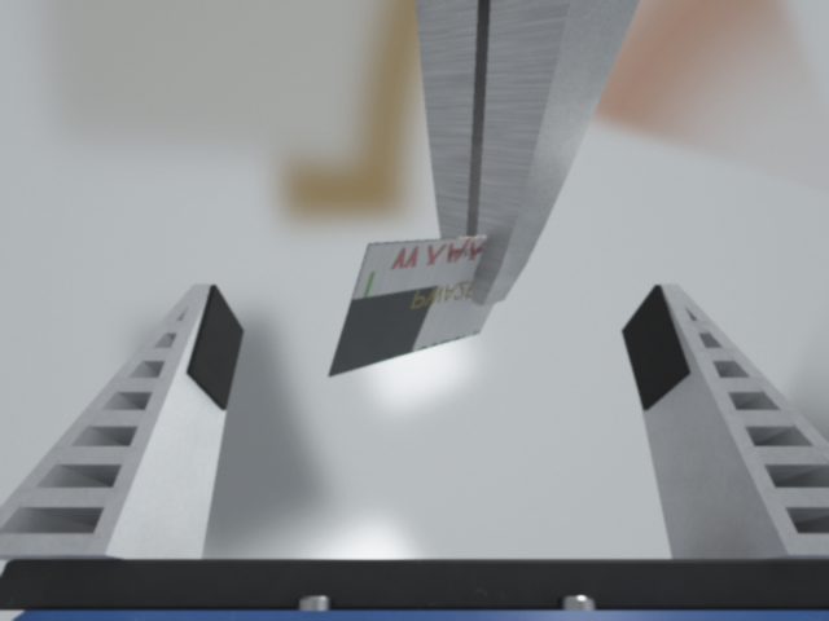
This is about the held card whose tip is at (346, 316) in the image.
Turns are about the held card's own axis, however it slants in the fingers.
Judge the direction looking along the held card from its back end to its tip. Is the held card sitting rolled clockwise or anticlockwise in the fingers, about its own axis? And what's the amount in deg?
19° anticlockwise
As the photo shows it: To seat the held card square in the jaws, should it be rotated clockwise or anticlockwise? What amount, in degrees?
19° anticlockwise
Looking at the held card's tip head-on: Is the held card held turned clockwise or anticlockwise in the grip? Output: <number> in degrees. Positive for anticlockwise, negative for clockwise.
-19
